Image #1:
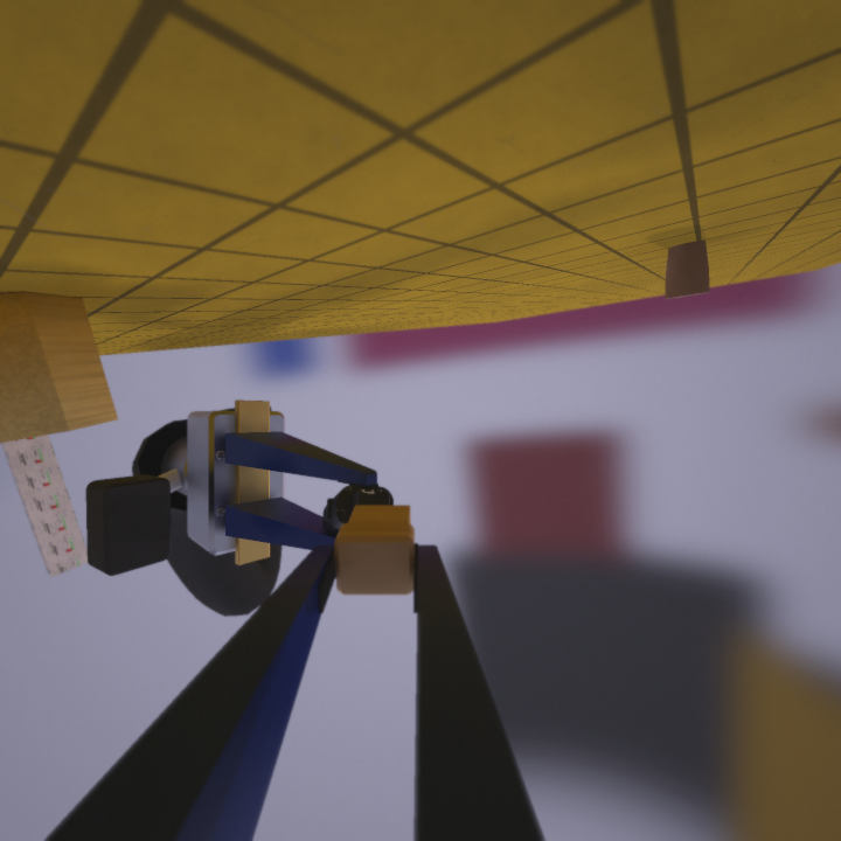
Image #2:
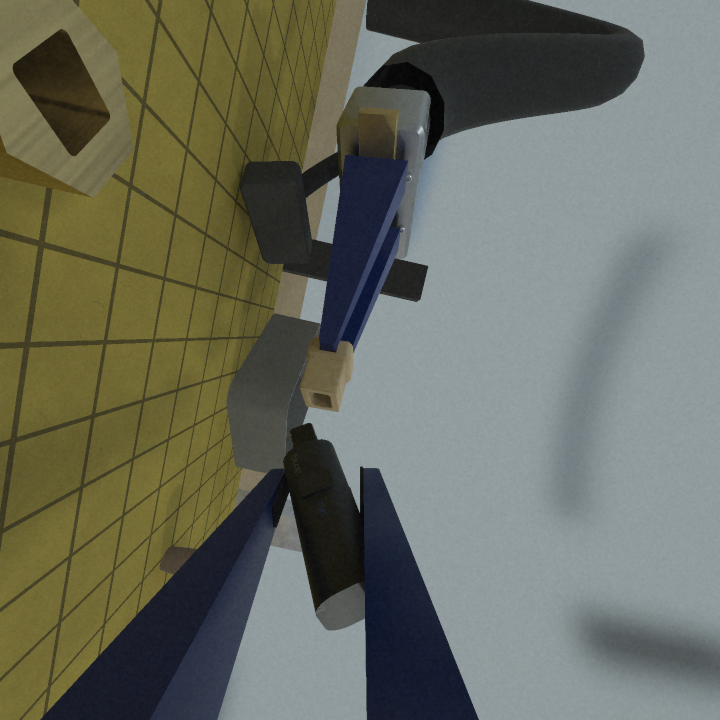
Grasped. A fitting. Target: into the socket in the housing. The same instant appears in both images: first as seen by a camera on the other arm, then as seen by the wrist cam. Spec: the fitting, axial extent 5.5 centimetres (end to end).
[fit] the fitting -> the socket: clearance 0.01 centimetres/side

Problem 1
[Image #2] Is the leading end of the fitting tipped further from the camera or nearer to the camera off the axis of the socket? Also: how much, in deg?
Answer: further, 30 deg
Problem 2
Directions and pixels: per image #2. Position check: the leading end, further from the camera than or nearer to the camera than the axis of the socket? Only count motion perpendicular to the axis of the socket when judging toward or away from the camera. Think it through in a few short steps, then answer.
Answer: Image #2: leading end at (303, 436), socket at (320, 400)
Image #1: leading end at (374, 501), socket at (383, 525)
Let g be the gap along the axis, d the offset away from image #2's camera, and s the offset to the right in image #2
s ≈ -2.2 mm
In image #2 it looks 13.8 mm out along the axis: 0.92 g + 0.39 d = 13.8
In image #1 it looks -5.0 mm across the axis (right is positive): 0.91 d + 0.42 s = -5.0
Solving: g = 16.9 mm, d = -4.5 mm
=> nearer
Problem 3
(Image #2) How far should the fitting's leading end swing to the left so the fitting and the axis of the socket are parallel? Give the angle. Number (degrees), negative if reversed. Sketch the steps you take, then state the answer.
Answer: Leading end at (303, 436)
50 mm back along its center line: (348, 583)
If it were straight, that would be at (254, 605)
The difference has a component of 78.6 px to the right
At about 3.8 px/mm, that's 78.6 / 3.8 = 20.7 mm
Its tail end leans asin(20.7 / 50) = 24° that way, so its leading end points to the left
=> -24
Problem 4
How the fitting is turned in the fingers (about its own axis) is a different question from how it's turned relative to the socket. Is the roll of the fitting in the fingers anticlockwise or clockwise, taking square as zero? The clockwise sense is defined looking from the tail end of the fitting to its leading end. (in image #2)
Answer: anticlockwise
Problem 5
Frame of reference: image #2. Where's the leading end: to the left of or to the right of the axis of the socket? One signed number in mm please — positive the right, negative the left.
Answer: -2.2
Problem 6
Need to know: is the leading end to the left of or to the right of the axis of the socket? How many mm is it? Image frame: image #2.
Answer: left, 2.2 mm
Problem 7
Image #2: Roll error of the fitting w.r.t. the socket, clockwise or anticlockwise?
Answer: anticlockwise
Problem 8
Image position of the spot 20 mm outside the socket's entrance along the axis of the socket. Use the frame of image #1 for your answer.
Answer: (388, 500)
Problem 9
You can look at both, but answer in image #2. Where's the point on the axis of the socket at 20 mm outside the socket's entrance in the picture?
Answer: (306, 449)
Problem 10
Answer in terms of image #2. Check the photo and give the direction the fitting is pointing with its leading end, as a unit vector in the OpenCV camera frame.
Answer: [-0.35, -0.54, 0.76]
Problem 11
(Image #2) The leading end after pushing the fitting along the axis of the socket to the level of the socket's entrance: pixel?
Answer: (316, 394)
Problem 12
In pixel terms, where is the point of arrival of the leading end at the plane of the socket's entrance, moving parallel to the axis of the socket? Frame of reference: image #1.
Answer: (367, 522)
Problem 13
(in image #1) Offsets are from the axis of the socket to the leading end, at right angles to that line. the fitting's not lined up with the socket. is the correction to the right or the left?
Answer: to the right
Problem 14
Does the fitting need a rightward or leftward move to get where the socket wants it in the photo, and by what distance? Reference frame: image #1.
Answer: Rightward, 5.0 mm
